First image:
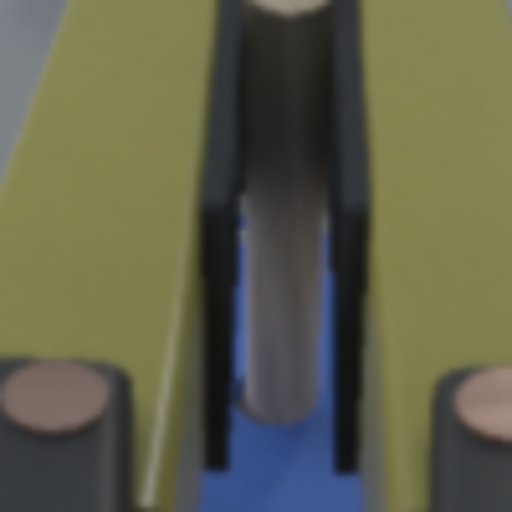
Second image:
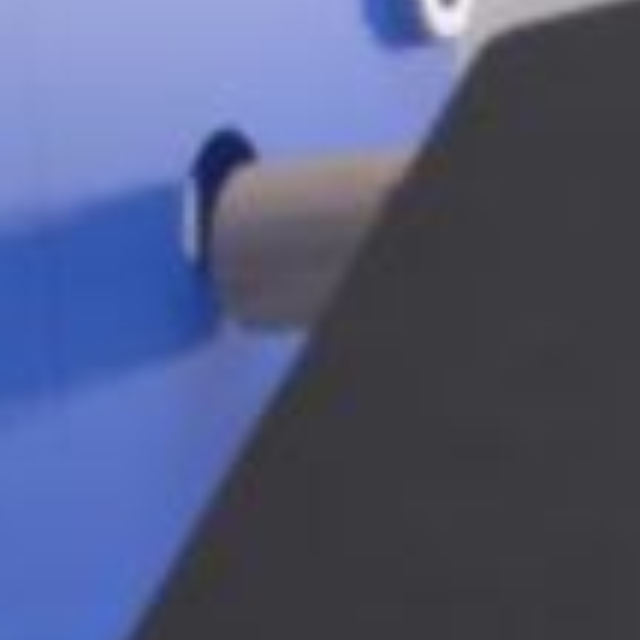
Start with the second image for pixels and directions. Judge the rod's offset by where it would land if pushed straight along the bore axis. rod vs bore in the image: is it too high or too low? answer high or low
low

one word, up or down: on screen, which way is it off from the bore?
down

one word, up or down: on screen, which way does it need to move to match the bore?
up

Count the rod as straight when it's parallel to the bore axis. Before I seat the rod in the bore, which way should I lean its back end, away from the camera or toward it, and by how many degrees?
Away from the camera, by 4.4 degrees.

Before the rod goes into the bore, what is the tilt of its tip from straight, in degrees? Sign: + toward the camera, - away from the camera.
-4.4°
